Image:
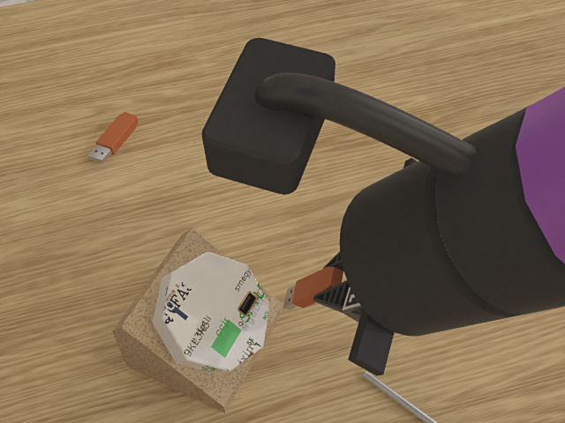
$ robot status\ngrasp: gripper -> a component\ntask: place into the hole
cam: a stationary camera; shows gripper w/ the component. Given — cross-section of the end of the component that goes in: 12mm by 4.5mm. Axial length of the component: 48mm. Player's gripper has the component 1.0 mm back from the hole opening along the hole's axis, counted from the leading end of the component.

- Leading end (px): [288, 299]
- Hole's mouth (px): [247, 303]
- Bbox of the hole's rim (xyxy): [238, 292, 256, 315]
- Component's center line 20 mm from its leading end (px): [307, 291]
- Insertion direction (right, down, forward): [-0.52, 0.30, 0.80]
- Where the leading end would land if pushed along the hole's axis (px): [287, 299]
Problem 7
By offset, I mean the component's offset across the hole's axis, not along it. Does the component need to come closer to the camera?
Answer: Yes.
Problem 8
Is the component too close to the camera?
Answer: No.
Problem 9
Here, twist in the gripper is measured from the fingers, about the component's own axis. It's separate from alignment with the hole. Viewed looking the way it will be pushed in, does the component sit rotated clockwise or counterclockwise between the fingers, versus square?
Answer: counterclockwise
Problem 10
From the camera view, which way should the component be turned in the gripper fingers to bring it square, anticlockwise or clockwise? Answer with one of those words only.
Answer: clockwise
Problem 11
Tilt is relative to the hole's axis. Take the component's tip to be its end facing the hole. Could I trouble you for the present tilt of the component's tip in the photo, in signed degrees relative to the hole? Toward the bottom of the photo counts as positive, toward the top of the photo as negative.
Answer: +2°
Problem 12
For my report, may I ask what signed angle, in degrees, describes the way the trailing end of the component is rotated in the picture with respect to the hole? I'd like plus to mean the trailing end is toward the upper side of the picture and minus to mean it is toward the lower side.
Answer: +2°
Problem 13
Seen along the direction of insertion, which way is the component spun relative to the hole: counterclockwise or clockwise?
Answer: It's spun counterclockwise.
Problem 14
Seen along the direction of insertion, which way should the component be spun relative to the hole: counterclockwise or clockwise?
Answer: It should be spun clockwise.
